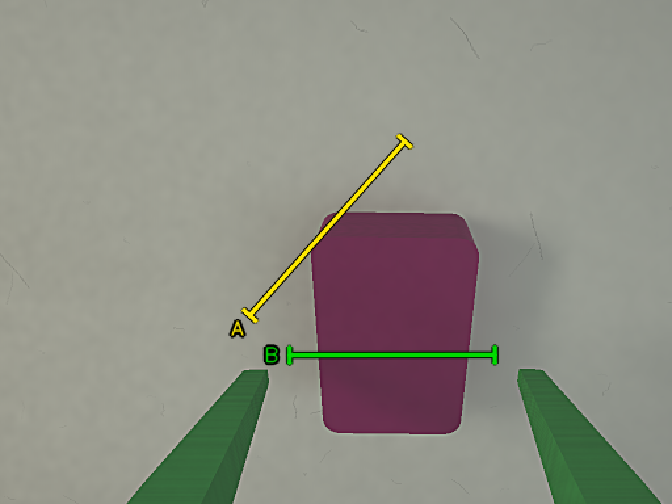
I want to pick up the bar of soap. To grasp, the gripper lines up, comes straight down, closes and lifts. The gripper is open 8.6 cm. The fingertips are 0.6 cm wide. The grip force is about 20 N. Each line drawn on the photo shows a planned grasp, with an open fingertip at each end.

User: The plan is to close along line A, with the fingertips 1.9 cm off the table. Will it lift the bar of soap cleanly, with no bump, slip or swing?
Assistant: No
